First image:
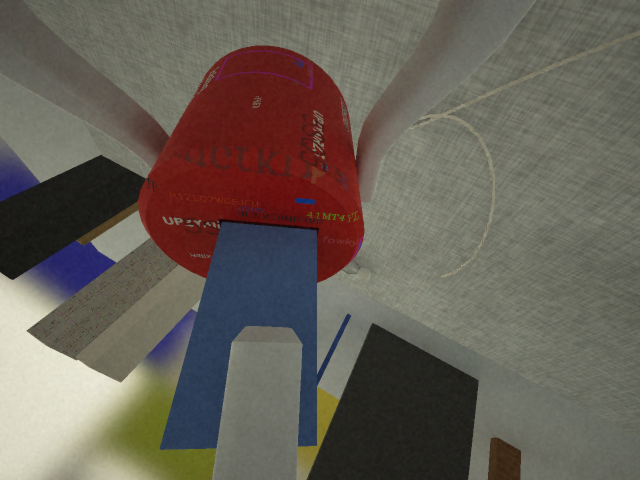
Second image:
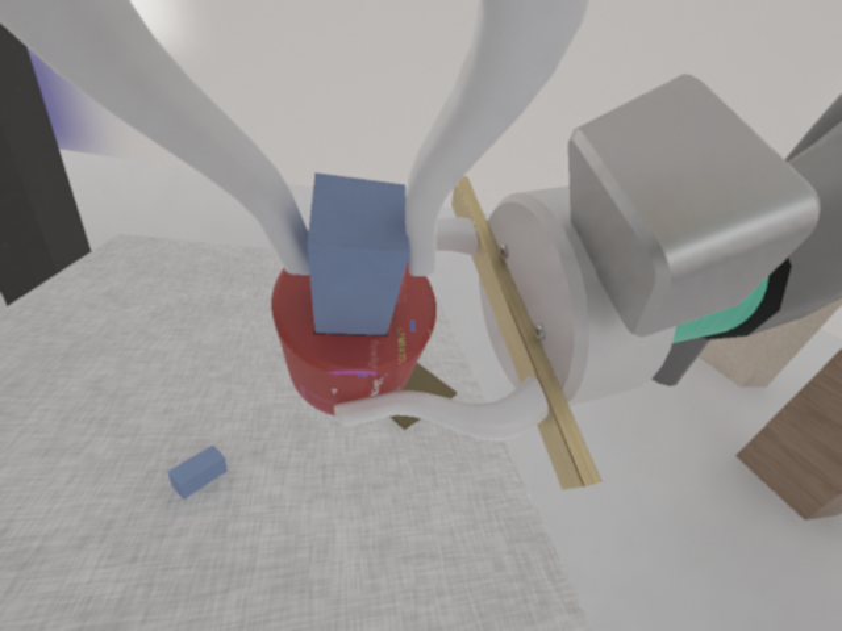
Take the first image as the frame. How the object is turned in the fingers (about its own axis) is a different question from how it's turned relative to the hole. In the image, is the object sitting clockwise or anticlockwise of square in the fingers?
anticlockwise
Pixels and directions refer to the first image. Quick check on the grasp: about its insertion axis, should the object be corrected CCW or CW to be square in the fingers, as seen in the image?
CW
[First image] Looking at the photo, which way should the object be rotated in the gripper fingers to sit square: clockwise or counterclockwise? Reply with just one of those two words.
clockwise
